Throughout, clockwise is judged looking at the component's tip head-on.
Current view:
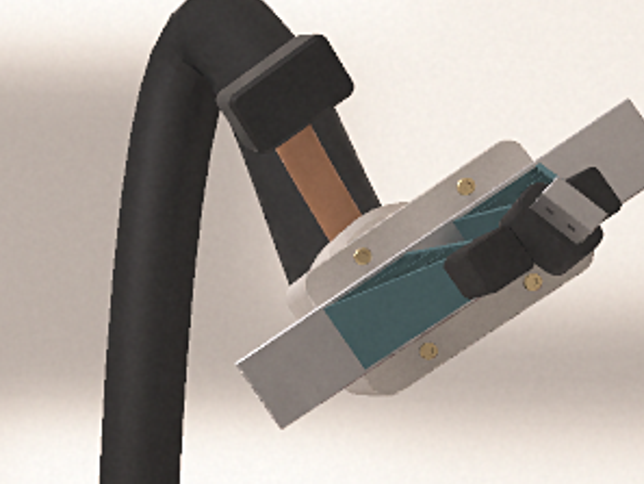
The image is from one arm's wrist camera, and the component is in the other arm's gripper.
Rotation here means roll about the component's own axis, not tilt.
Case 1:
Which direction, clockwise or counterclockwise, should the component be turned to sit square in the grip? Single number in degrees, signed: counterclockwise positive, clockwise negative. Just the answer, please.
-14.3
